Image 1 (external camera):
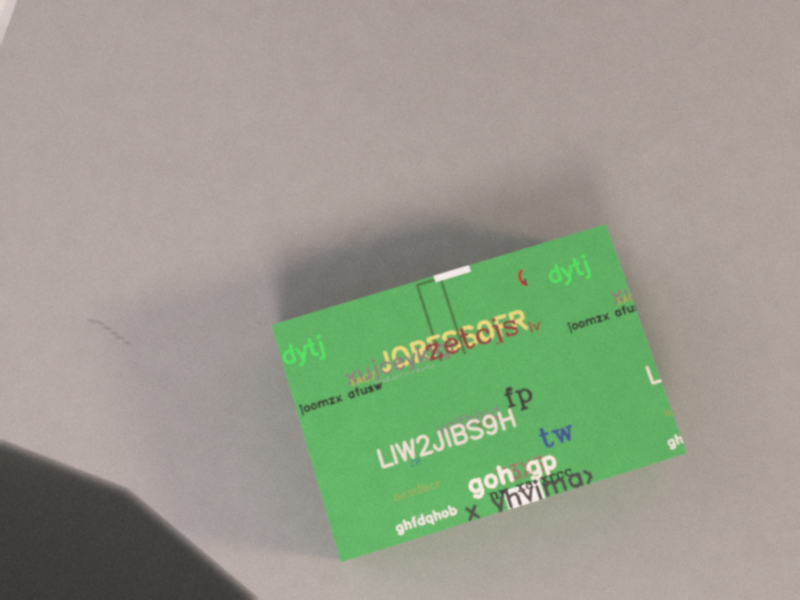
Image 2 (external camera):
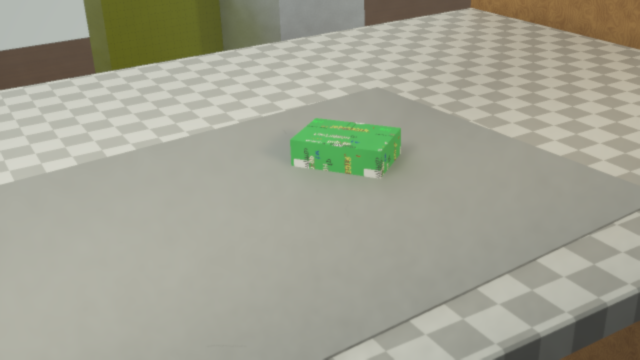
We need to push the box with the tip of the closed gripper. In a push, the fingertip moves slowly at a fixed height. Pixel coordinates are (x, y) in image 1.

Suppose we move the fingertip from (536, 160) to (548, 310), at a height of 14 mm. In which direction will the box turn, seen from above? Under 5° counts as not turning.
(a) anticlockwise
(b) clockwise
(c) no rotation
b

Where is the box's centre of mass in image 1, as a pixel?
(473, 394)
